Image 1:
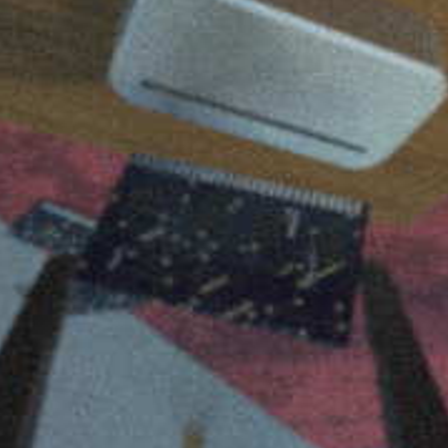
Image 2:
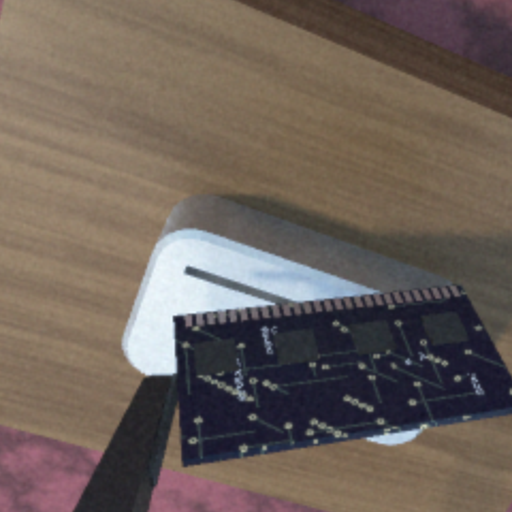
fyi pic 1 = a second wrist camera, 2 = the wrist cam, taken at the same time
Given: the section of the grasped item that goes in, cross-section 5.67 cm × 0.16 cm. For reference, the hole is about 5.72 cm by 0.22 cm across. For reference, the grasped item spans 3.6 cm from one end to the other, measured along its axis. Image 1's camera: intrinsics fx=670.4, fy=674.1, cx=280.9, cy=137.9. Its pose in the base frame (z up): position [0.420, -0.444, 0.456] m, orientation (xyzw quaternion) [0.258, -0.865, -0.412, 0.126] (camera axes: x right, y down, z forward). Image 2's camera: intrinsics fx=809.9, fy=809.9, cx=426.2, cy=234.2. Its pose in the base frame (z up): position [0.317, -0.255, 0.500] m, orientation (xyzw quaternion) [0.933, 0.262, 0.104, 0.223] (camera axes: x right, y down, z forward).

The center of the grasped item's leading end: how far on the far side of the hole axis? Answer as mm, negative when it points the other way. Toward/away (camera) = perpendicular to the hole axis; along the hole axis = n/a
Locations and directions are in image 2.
-9.6

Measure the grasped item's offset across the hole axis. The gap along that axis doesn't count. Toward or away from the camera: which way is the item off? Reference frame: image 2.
Toward the camera

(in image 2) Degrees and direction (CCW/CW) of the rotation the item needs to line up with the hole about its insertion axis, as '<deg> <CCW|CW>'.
21 CW

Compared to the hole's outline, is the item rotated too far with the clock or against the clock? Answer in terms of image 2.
against

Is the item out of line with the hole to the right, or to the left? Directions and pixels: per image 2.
right

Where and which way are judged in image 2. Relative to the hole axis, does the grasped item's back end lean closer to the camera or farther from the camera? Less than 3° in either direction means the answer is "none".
farther

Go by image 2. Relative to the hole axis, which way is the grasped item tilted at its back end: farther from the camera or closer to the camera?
farther
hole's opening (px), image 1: (260, 119)
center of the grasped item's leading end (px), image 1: (249, 178)
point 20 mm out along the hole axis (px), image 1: (258, 190)
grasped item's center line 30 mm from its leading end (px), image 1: (214, 288)
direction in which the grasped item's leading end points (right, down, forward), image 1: [0.21, -0.70, 0.69]
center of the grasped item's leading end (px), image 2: (324, 301)
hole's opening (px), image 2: (317, 313)
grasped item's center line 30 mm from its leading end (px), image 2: (357, 409)
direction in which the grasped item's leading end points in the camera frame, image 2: [-0.29, -0.53, 0.80]
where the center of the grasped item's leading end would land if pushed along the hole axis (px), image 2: (325, 274)
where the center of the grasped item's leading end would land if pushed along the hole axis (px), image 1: (250, 144)

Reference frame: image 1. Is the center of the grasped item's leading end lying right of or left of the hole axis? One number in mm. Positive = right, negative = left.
-2.1

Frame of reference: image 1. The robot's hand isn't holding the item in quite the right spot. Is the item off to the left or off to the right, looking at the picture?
It's off to the left.

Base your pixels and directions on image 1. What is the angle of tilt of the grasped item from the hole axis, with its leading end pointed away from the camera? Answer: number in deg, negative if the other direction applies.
5
